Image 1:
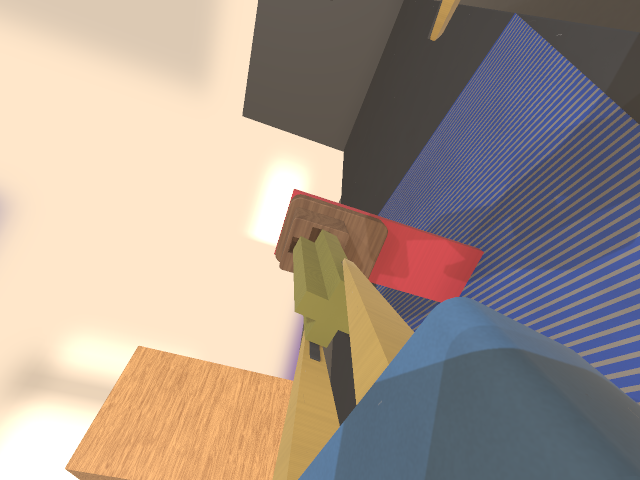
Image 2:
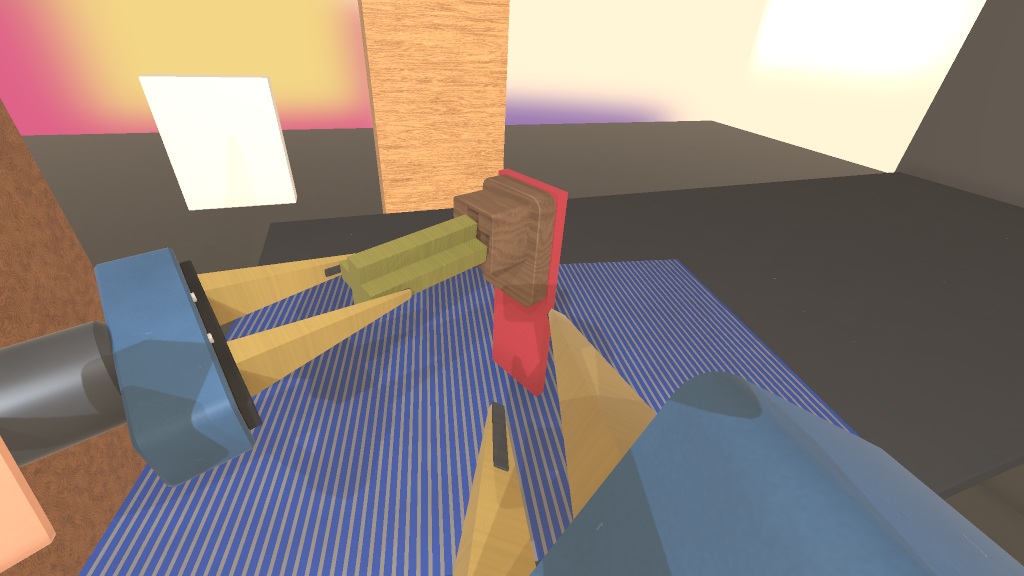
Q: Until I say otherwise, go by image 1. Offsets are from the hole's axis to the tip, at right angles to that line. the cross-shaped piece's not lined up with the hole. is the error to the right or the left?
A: to the right
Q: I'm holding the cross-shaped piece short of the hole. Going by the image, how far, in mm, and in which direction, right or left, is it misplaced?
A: 3 mm, right
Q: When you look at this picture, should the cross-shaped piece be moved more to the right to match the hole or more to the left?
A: left
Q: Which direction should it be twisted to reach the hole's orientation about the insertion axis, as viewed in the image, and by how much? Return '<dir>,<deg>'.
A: counterclockwise,10
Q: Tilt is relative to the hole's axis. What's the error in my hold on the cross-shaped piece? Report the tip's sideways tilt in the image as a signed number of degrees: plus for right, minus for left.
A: -4°
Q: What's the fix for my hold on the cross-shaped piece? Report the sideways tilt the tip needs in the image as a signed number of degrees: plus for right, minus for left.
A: 4°
